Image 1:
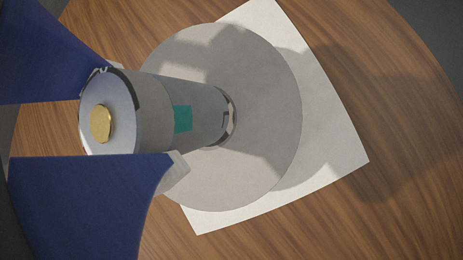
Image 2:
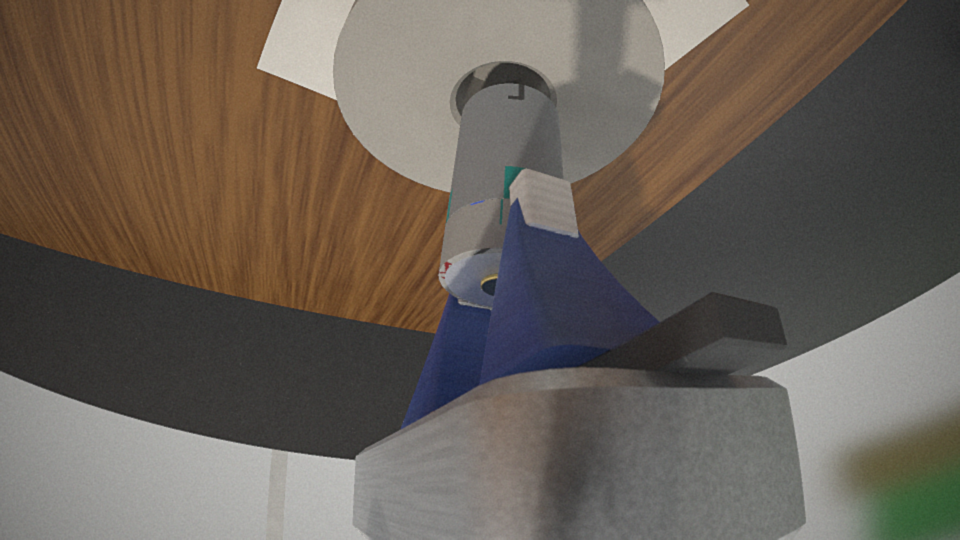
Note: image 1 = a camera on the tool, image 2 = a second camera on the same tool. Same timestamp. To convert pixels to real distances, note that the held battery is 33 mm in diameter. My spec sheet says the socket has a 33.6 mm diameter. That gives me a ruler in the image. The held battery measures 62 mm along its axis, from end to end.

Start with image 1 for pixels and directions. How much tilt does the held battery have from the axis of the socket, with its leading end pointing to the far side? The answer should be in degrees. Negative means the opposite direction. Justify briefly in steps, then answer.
If it were straight, the held battery would be seen about 26° from end-on
It's seen about 29° from end-on
Its rear end leans 29 - 26 = 3° to the far side, so its leading end points to the near side
Final answer: -3
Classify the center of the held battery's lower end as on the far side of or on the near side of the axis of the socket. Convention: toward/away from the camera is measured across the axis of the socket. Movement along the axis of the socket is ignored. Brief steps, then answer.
Image 1: leading end at (200, 114), socket at (205, 117)
Image 2: leading end at (510, 121), socket at (503, 104)
Let g be the gap along the axis, d the offset away from image 1's camera, and s the offset downward in image 1
s ≈ -1.6 mm
In image 1 it looks 2.6 mm out along the axis: 0.41 g + 0.91 d + 0.02 s = 2.6
In image 2 it looks 6.0 mm out along the axis: 0.64 g - 0.73 d + 0.24 s = 6.0
Solving: g = 8.8 mm, d = -1.1 mm
Final answer: near side
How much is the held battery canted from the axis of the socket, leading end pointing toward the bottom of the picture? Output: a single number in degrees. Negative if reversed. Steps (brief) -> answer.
Leading end at (200, 114)
50 mm back along its center line: (128, 121)
If it were straight, that would be at (133, 110)
The difference has a component of 10.5 px toward the bottom of the picture
At about 3.09 px/mm, that's 10.5 / 3.09 = 3.4 mm
Its rear end leans asin(3.4 / 50) = 4° that way, so its leading end points toward the top of the picture
Final answer: -4
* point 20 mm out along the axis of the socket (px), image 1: (187, 117)
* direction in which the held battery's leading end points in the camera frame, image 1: [0.34, -0.07, 0.94]
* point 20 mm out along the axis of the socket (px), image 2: (506, 144)
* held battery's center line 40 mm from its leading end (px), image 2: (506, 216)
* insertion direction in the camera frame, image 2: [-0.01, -0.86, 0.51]
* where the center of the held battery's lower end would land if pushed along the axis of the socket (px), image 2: (509, 105)
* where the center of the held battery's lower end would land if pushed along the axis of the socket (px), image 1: (206, 115)
